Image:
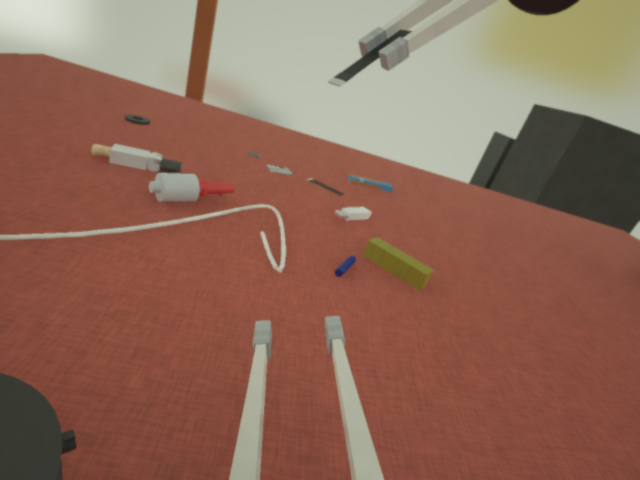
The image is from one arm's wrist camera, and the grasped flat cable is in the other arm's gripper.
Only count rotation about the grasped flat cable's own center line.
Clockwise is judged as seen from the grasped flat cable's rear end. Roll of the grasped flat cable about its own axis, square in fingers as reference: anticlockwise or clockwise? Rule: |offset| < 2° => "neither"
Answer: Clockwise
